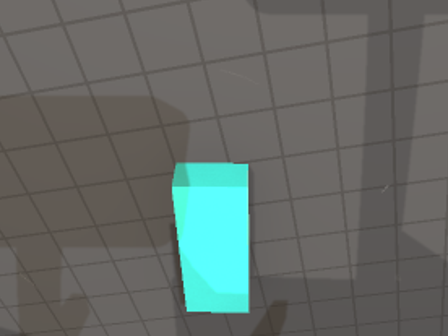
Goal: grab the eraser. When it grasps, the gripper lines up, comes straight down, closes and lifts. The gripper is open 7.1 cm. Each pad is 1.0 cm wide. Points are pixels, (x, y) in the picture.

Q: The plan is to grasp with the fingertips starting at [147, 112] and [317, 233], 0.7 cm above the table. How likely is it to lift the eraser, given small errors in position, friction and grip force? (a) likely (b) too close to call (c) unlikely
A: c
